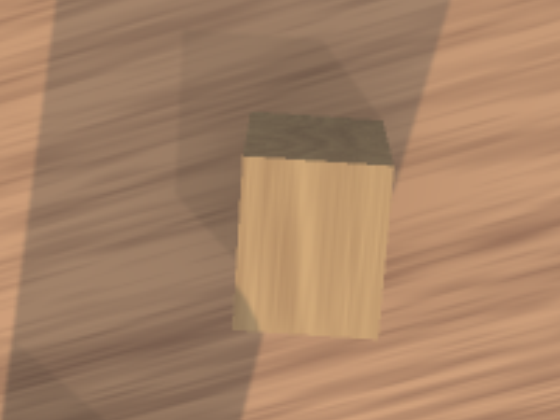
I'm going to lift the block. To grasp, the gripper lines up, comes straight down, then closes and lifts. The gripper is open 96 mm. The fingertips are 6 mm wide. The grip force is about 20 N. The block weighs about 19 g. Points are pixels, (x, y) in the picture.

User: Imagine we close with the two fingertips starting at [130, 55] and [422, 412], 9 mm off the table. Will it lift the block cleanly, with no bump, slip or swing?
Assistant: No.
